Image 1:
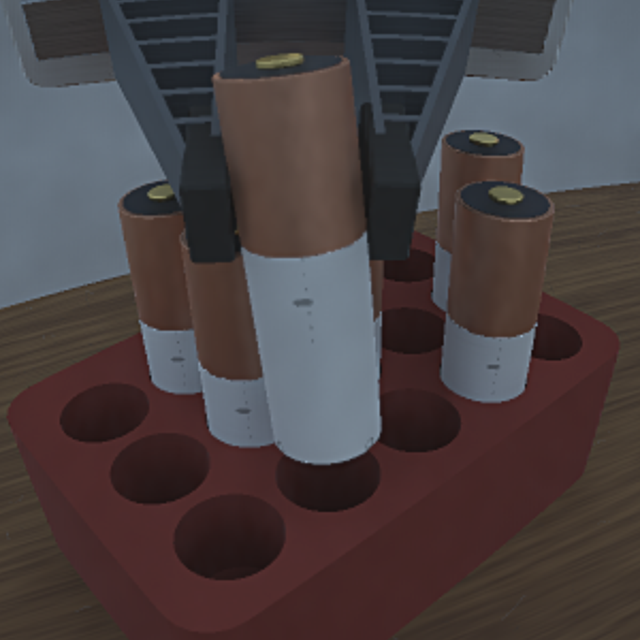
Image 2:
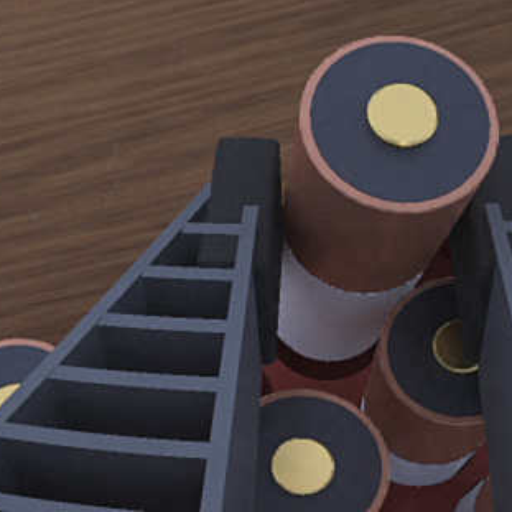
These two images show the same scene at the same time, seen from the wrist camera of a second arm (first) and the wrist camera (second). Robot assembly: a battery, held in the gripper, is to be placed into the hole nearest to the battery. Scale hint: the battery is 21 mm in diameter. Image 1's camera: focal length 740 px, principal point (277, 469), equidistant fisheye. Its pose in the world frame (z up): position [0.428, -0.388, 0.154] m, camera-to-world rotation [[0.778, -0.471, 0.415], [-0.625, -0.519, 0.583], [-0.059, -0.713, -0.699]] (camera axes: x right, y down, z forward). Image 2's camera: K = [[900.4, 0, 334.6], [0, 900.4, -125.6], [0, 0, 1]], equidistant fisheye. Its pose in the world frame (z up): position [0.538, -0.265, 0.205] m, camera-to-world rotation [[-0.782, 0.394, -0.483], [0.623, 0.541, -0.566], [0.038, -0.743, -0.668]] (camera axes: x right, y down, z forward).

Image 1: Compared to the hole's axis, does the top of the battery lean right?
No
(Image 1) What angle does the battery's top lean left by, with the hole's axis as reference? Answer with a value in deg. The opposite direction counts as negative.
4.5
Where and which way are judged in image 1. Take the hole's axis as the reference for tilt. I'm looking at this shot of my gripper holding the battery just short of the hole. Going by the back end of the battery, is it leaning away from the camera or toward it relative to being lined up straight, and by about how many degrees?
Away from the camera, 4.7°
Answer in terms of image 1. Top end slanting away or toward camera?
away
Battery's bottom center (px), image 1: (327, 431)
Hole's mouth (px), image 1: (328, 472)
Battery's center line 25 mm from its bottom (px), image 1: (314, 318)
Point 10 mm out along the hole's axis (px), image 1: (327, 436)
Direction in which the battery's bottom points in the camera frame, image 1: [0.13, 0.76, 0.63]
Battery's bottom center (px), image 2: (328, 303)
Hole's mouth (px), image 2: (326, 324)
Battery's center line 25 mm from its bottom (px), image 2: (346, 257)
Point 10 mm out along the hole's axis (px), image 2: (328, 305)
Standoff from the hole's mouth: 11.4 mm
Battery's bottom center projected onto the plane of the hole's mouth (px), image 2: (326, 324)
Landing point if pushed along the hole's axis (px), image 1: (328, 472)
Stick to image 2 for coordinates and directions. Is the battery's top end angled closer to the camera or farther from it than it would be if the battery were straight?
It's angled closer to the camera.
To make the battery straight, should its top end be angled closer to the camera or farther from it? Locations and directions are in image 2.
It should be angled farther from the camera.
